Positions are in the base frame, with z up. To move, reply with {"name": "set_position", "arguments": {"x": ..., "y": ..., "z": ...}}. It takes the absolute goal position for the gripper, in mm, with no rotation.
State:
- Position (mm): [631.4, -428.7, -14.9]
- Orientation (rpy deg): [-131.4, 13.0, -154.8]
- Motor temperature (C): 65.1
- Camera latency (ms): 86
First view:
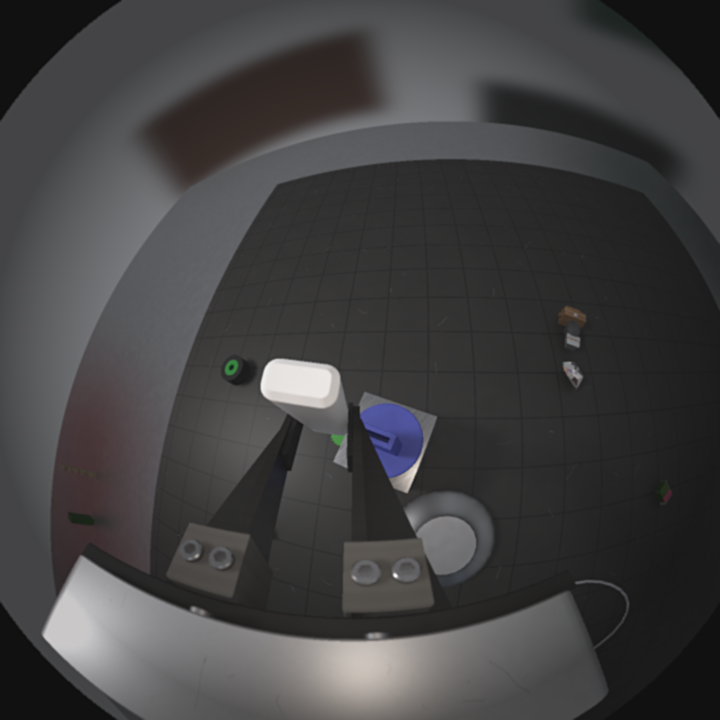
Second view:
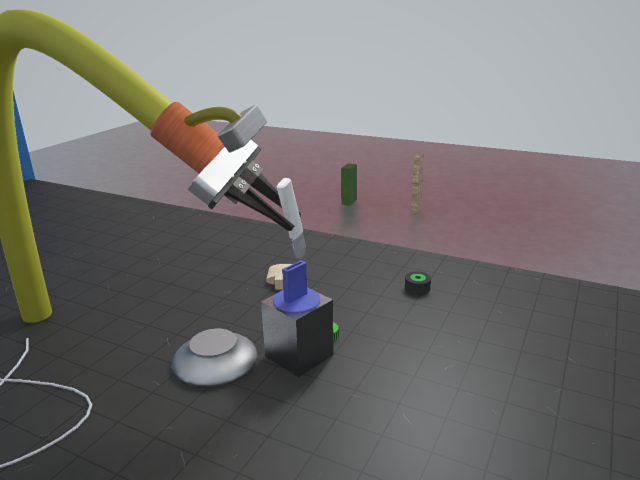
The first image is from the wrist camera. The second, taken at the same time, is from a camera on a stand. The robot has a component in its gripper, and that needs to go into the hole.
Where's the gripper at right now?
[631.4, -428.7, -14.9]
